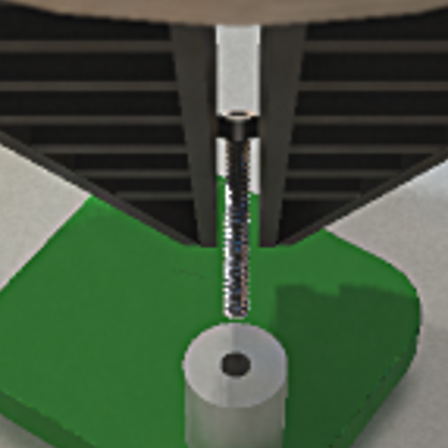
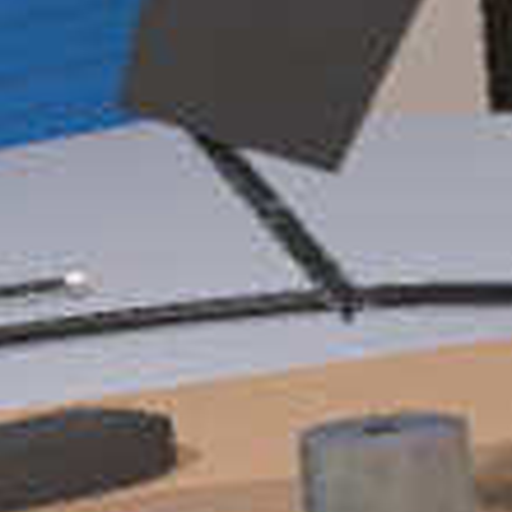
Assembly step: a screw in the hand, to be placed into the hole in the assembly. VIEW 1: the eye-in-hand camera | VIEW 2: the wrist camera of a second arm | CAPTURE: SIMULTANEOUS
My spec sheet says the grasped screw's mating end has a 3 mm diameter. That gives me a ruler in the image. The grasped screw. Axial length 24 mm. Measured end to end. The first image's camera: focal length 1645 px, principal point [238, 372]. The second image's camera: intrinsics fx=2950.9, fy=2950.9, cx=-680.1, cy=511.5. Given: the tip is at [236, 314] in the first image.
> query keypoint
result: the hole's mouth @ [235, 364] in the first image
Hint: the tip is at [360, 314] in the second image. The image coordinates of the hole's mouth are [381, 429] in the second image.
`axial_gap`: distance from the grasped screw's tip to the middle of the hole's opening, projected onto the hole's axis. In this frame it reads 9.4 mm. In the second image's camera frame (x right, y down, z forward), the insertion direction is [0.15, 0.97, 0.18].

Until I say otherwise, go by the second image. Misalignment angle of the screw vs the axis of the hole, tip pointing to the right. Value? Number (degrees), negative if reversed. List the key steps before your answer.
Tip at [360, 314]
10 mm back along its center line: [277, 218]
If it were straight, that would be at [348, 189]
The difference has a component of 73.3 px to the left
At about 13.38 px/mm, that's 73.3 / 13.38 = 5.5 mm
Its back end leans asin(5.5 / 10) = 33° that way, so its tip points to the right
So: +33
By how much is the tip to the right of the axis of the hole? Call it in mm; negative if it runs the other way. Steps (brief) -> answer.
Tip at [360, 314], hole at [381, 429]
Gap along the axis ≈ 9.4 mm
Pushed straight in, it lands at [370, 430]
Its miss has a component of 10.7 px to the left
Scale that way ≈ 13.31 px/mm
Offset = 10.7 / 13.31 = 0.8 mm
So: -0.8
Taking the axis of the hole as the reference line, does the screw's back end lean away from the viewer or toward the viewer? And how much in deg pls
0 degrees
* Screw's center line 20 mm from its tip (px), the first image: [237, 151]
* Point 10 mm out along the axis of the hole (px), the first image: [235, 316]
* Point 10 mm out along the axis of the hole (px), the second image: [370, 306]
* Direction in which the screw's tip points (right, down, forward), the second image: [0.64, 0.77, -0.04]
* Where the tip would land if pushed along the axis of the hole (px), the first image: [235, 359]
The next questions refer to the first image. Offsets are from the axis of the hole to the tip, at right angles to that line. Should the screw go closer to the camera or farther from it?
Closer
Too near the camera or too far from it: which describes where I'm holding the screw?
Too far from it.
